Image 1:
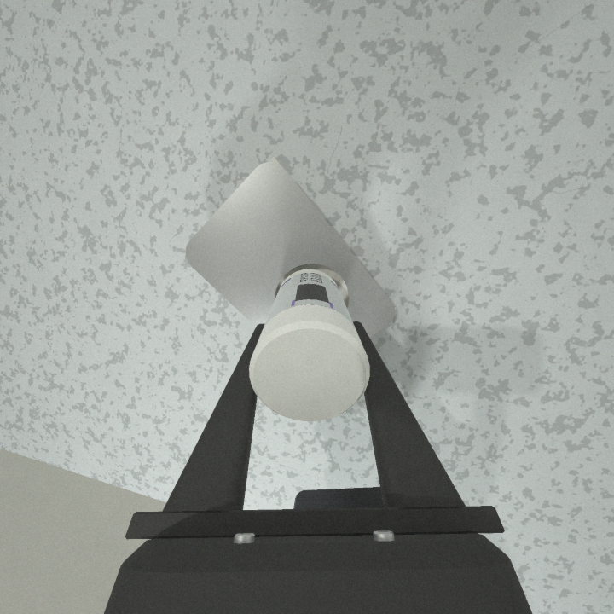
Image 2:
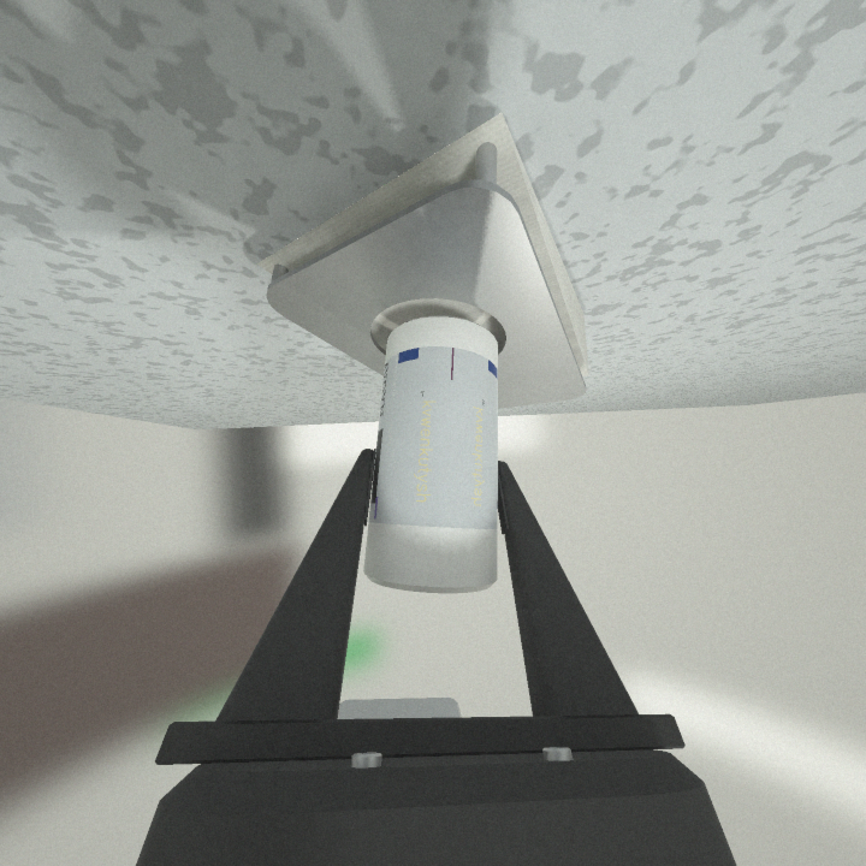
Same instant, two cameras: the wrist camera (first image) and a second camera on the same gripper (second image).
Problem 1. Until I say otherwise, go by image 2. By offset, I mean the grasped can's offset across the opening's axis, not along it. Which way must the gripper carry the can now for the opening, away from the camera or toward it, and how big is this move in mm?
Toward the camera, 1.9 mm.
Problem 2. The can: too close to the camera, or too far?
Too far
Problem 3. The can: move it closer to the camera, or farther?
Closer
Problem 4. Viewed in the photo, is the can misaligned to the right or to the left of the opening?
Right
